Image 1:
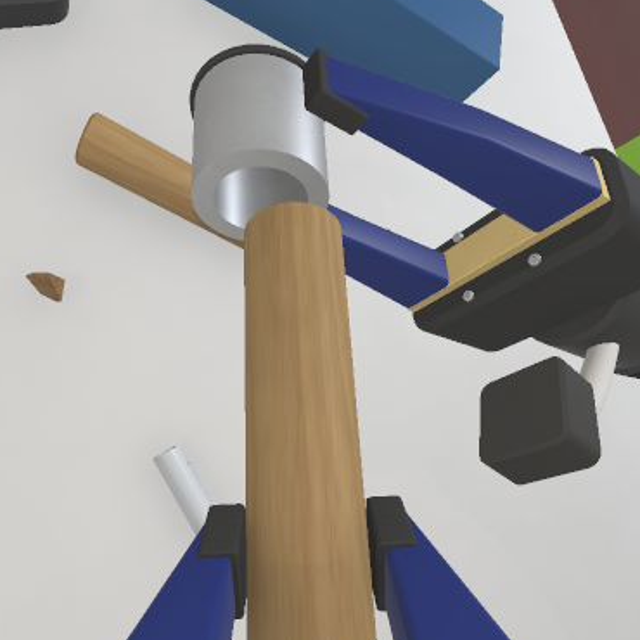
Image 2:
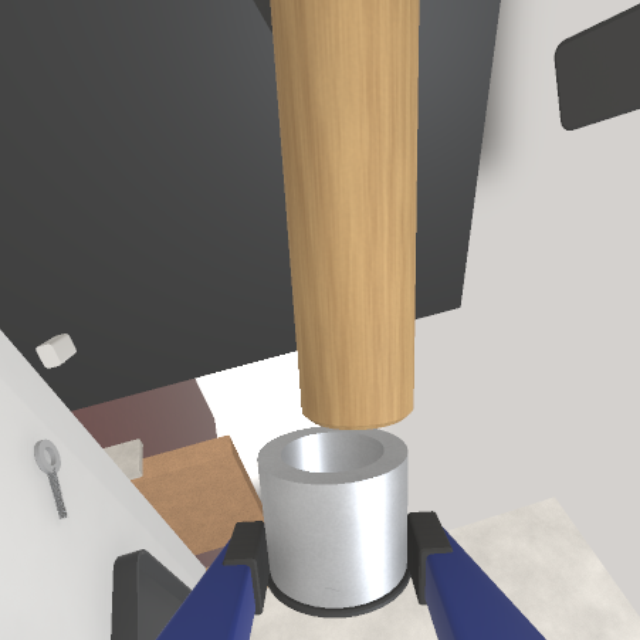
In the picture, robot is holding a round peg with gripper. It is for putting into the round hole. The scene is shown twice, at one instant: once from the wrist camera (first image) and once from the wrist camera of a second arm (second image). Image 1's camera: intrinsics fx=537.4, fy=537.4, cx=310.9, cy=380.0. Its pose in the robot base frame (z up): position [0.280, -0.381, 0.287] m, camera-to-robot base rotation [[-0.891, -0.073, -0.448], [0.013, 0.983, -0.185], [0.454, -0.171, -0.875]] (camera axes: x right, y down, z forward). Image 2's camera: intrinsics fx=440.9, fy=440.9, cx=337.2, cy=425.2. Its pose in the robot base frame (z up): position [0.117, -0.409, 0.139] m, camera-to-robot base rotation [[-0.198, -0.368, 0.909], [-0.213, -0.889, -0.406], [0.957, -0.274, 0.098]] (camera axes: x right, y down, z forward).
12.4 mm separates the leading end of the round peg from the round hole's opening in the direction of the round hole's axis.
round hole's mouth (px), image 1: [261, 201]
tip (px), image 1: [292, 230]
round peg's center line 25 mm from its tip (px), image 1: [296, 306]
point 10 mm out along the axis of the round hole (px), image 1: [261, 228]
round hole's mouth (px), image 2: [332, 450]
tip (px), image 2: [357, 413]
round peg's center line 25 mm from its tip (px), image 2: [354, 311]
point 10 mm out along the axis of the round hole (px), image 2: [330, 415]
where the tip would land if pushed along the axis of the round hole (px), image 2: [358, 458]
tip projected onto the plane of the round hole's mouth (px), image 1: [291, 196]
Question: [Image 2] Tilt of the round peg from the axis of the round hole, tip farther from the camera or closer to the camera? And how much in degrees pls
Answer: 0°
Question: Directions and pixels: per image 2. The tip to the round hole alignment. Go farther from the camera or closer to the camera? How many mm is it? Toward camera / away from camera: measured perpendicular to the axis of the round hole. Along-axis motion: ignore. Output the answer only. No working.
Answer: 6.1 mm farther
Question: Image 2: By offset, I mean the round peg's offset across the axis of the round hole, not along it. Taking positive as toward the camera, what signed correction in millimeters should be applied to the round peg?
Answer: -6.1 mm
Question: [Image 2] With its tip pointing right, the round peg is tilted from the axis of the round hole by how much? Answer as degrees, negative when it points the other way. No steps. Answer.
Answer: 0
